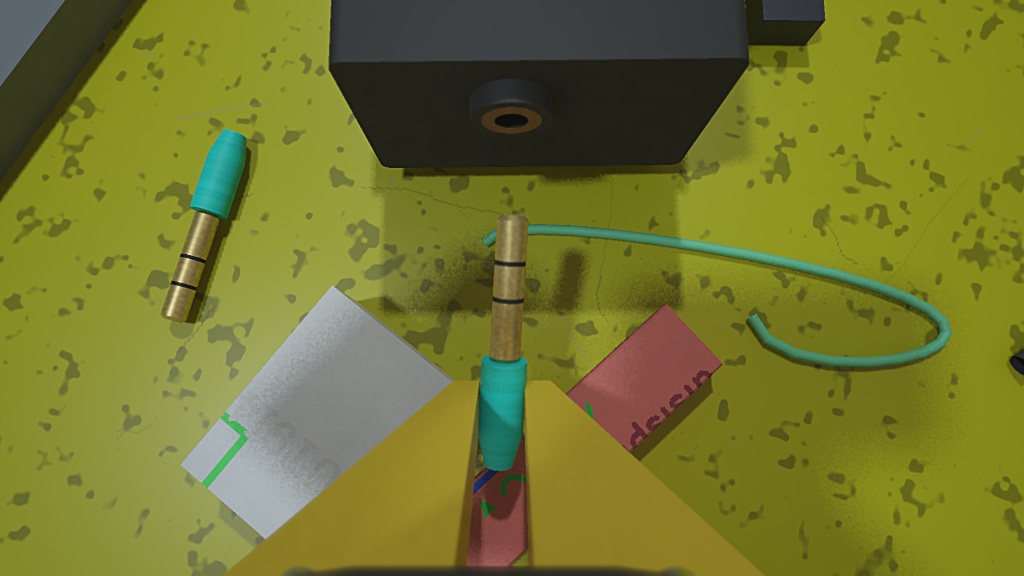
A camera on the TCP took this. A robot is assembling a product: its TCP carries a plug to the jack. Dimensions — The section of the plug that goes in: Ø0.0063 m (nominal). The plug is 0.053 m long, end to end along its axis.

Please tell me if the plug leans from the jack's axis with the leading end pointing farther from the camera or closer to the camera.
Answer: closer
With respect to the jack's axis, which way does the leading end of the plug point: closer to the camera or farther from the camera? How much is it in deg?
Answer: 19.9° closer
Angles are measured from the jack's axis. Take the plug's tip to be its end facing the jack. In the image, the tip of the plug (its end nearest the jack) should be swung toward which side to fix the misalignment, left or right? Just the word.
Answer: left
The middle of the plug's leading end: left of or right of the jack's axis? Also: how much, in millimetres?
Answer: 0.1 mm right
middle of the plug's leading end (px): [513, 214]
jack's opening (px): [511, 120]
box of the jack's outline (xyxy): [494, 113, 528, 128]
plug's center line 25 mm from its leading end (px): [505, 336]
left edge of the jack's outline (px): [494, 121]
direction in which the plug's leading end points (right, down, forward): [0.06, -0.98, -0.17]
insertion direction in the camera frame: [-0.01, -0.99, 0.17]
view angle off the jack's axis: 65.7°
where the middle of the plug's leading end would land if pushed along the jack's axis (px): [511, 120]
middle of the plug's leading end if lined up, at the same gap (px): [512, 215]
